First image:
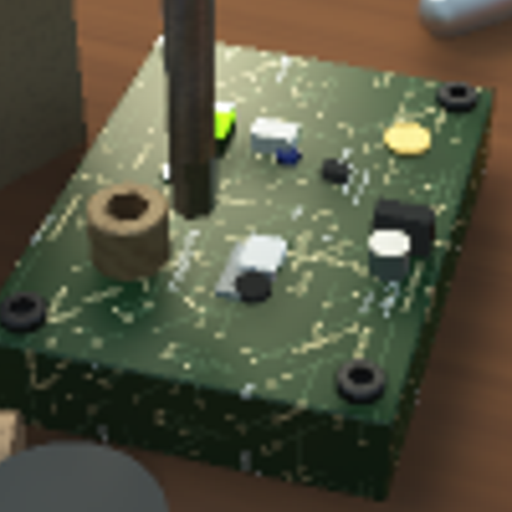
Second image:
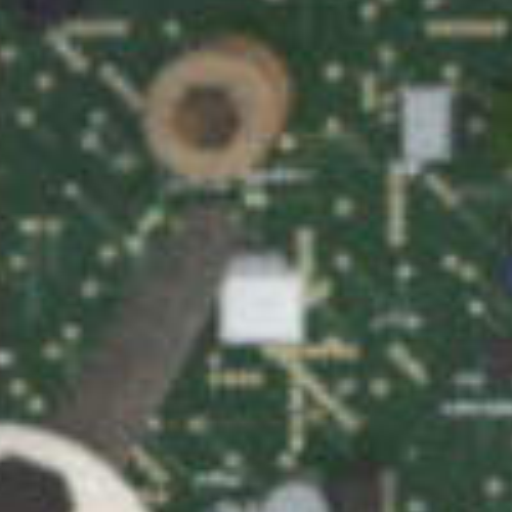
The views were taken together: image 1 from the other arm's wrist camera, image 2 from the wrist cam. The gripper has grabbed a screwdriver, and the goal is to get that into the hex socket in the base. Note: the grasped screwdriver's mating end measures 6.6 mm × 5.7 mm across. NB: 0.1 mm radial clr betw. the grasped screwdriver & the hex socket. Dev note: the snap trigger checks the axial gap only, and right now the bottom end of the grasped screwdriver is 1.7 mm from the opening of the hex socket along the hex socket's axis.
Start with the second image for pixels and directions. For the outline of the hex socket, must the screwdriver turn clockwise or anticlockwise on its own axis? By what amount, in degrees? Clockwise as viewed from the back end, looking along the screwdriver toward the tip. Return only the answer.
0 degrees
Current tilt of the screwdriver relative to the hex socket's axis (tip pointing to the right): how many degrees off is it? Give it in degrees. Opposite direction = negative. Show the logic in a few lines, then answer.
Tip at (209, 236)
50 mm back along its center line: (93, 430)
If it were straight, that would be at (67, 432)
The difference has a component of 25.2 px to the right
At about 14.24 px/mm, that's 25.2 / 14.24 = 1.8 mm
Its back end leans asin(1.8 / 50) = 2° that way, so its tip points to the left
Final answer: -2
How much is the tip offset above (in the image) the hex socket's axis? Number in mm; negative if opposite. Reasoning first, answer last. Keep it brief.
Tip at (209, 236), hex socket at (207, 118)
Gap along the axis ≈ 1.7 mm
Pushed straight in, it lands at (212, 231)
Its miss has a component of 112.2 px toward the bottom of the picture
Scale that way ≈ 11.27 px/mm
Offset = 112.2 / 11.27 = 10.0 mm
Final answer: -10.0
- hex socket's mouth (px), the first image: (126, 206)
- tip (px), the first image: (194, 208)
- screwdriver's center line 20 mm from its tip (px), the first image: (190, 88)
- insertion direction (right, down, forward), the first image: [-0.03, 0.77, 0.64]
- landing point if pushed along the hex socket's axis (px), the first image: (195, 217)
